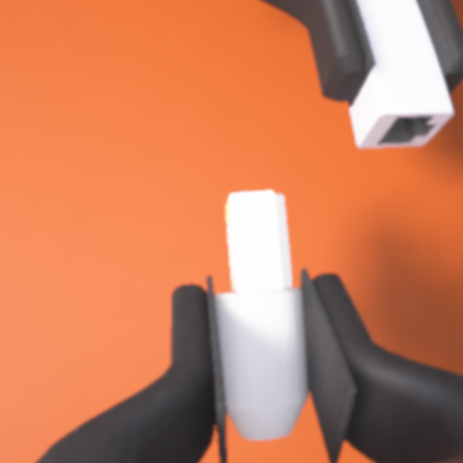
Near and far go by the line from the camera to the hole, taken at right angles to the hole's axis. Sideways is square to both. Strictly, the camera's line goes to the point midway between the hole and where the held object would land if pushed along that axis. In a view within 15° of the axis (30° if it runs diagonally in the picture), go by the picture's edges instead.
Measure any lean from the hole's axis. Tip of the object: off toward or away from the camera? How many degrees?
Toward, 5°
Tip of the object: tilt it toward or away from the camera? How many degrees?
Away, 5°
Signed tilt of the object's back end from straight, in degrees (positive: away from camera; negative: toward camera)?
+5°
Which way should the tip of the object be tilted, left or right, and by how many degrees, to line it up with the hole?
Left, 2 degrees
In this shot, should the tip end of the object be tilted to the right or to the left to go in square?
It should be tilted to the left.
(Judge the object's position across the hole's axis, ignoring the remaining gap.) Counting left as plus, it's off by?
29.1 mm
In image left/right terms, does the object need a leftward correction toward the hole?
No
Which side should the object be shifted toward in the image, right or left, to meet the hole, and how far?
Right, 29.1 mm
